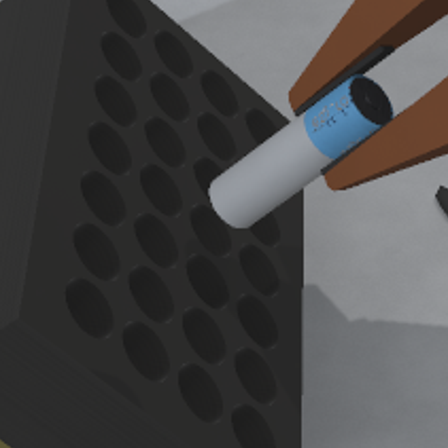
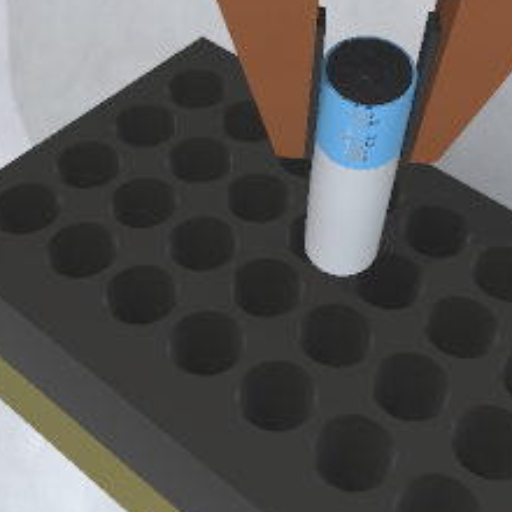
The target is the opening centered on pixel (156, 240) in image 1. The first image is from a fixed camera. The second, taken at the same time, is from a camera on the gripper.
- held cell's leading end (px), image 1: [231, 203]
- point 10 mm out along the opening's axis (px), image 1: [179, 225]
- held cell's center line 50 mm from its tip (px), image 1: [337, 125]
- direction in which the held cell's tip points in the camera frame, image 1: [-0.60, 0.52, 0.61]
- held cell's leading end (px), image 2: [341, 243]
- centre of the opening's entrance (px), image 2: [335, 334]
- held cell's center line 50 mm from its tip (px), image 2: [361, 119]
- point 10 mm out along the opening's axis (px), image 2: [338, 311]
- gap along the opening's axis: 24.6 mm
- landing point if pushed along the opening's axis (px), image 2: [334, 302]
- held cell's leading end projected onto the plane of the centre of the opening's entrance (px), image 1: [174, 240]
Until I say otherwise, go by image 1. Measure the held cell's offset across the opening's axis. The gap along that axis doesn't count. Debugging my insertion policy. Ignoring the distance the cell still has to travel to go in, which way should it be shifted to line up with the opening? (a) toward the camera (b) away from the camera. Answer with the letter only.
a
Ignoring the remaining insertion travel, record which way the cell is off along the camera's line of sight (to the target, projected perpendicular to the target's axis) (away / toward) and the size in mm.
Away, 9.7 mm
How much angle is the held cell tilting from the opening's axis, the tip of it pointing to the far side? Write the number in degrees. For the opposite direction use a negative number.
9.7
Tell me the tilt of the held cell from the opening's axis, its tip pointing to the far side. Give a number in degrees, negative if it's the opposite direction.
9.7
